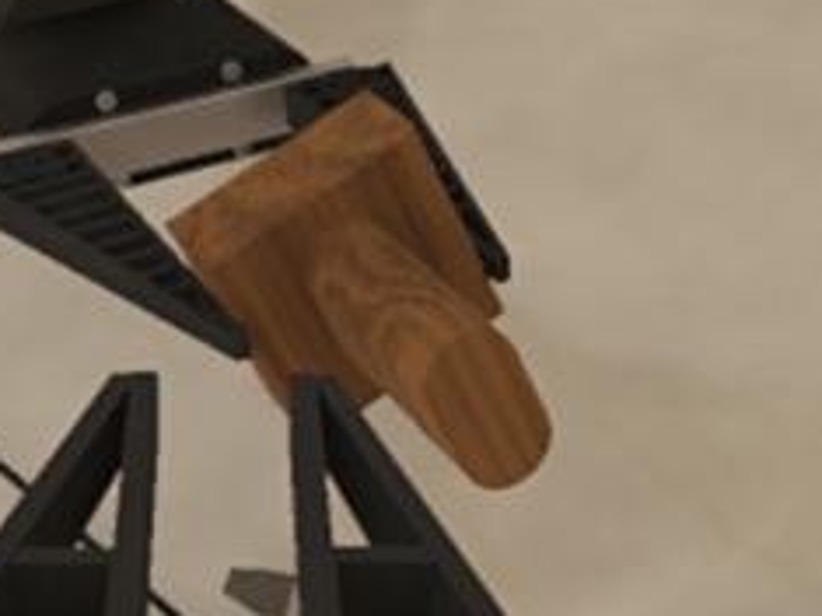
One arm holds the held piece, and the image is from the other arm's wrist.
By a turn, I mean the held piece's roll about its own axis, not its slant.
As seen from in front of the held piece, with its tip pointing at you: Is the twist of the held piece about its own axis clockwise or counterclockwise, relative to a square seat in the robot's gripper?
Counterclockwise
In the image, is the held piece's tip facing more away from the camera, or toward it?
Toward
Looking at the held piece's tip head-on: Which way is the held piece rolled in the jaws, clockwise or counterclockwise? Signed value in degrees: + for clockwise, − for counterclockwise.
-21.0
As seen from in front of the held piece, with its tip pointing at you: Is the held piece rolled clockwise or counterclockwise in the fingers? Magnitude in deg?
Counterclockwise, 21.0 degrees
